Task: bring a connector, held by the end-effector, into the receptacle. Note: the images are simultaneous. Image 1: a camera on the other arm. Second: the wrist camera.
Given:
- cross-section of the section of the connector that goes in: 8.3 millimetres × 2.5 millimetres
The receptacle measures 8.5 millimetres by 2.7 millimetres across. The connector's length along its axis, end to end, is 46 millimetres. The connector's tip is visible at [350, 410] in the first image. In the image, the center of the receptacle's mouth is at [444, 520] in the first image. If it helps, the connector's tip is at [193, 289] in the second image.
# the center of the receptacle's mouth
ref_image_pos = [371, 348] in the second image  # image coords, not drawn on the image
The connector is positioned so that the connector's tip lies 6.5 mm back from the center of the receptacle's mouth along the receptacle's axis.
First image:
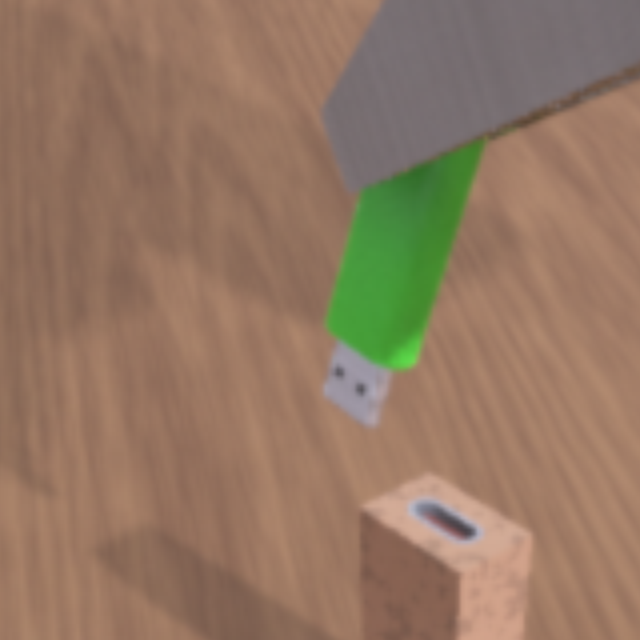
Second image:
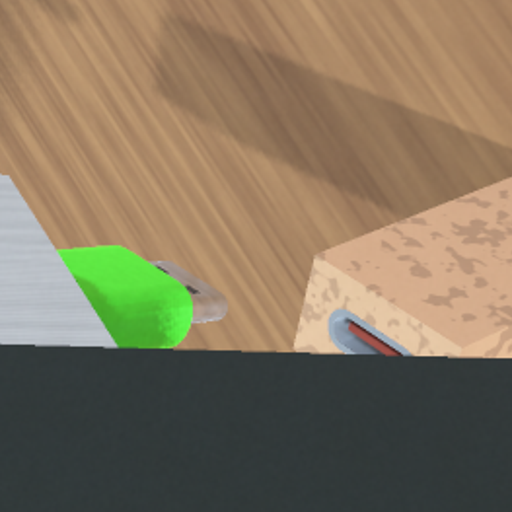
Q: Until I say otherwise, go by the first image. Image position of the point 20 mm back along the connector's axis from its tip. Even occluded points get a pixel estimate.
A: [407, 215]
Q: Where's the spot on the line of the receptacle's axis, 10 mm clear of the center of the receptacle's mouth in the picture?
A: [448, 433]
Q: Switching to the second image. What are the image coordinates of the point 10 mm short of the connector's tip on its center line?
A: [121, 298]
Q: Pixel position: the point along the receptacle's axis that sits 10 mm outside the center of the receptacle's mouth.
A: [285, 387]
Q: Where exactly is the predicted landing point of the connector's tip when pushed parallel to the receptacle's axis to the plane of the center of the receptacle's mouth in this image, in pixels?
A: [247, 268]
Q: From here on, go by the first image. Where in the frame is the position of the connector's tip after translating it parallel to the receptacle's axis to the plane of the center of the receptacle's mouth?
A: [351, 464]
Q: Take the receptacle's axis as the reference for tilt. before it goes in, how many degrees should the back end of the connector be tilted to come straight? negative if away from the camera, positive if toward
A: +7°
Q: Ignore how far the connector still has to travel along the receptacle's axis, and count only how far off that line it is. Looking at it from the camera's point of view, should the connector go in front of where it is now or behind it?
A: front
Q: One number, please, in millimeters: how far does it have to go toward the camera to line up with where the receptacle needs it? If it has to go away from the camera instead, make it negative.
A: +10.9 mm
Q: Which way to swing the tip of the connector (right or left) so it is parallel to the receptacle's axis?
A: Right
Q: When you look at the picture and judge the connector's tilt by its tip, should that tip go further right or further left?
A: The tip should go further right.
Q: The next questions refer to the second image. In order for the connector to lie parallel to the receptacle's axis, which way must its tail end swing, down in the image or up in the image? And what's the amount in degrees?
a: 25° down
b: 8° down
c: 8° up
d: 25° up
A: b
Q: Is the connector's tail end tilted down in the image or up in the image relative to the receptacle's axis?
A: Up
